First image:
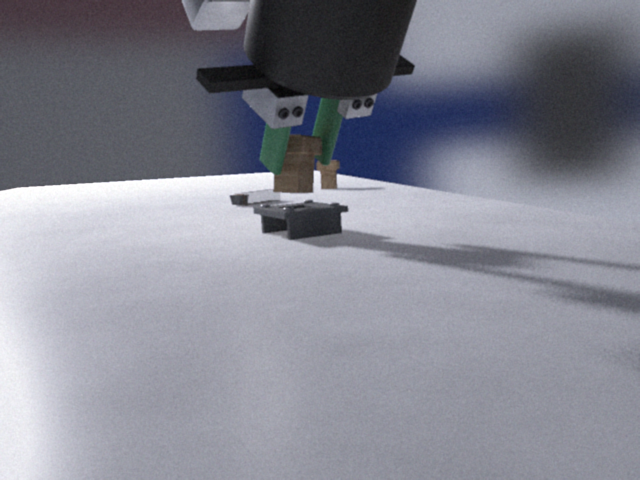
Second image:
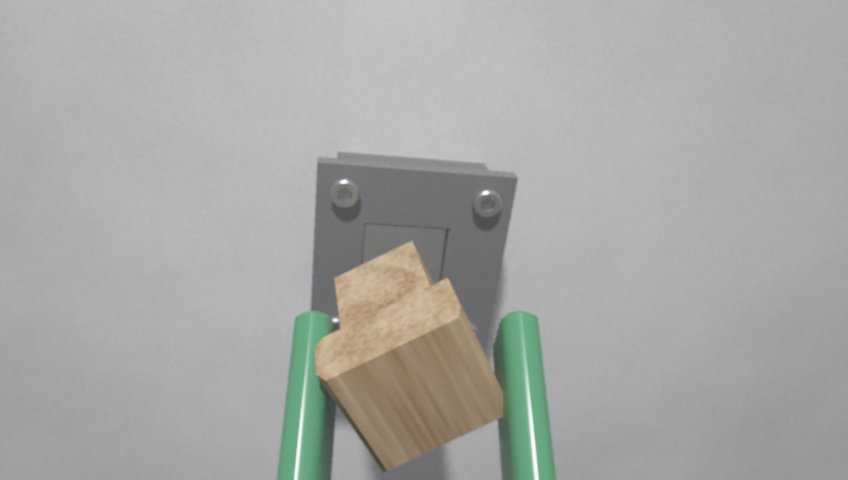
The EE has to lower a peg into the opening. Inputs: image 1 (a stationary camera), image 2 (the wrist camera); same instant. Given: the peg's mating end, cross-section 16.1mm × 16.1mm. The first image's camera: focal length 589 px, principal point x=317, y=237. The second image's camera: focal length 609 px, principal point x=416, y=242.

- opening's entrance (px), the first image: x=297, y=206
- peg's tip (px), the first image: x=293, y=192
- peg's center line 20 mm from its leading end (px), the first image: x=294, y=156
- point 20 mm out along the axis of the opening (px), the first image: x=295, y=171
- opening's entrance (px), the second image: x=403, y=264
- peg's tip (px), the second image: x=391, y=292
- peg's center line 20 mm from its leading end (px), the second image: x=408, y=353
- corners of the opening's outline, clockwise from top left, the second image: x=365, y=224, x=449, y=230, x=438, y=302, x=359, y=298
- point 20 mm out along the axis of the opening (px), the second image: x=411, y=316
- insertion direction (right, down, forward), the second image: [-0.09, -0.42, 0.90]
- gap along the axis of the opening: 8.3 mm
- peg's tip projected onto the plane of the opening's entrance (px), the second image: x=389, y=272
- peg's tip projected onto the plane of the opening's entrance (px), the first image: x=294, y=207

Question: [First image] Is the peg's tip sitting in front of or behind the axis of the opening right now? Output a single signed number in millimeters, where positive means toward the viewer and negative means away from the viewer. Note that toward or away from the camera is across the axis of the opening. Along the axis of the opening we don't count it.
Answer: 2.9

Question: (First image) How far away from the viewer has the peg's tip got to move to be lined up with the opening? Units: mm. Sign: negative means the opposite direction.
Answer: 2.9

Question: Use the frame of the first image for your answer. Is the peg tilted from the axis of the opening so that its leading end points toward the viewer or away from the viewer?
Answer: toward

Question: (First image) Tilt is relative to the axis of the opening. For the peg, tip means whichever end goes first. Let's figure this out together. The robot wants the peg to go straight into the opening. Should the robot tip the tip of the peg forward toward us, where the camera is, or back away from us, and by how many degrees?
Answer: Back away from us, 2 degrees.

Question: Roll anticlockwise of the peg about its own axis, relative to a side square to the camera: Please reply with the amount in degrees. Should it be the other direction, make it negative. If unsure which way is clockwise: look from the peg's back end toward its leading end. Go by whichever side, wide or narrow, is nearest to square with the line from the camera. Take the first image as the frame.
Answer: -33

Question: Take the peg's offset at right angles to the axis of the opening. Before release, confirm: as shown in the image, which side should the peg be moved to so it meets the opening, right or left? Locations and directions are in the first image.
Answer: Right

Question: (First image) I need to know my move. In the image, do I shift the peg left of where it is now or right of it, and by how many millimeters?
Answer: Right of it, 1.7 mm

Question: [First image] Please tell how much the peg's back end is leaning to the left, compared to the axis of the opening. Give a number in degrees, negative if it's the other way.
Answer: -5

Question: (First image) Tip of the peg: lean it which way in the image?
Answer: Right

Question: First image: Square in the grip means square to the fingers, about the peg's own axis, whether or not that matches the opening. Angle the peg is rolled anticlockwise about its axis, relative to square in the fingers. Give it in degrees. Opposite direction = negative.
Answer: 24

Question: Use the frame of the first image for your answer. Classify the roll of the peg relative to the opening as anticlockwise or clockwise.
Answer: anticlockwise
